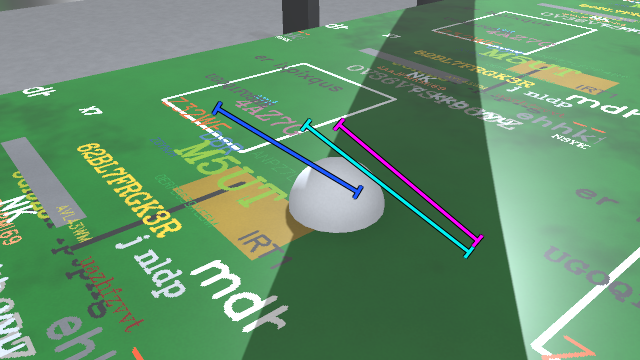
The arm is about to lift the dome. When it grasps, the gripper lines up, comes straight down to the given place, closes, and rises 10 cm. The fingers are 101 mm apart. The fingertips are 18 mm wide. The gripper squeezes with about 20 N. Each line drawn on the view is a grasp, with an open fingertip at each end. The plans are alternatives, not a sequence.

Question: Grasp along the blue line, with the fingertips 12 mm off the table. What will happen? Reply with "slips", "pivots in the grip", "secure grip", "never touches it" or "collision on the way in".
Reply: collision on the way in

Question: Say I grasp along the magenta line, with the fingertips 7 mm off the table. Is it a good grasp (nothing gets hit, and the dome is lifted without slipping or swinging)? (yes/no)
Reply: no
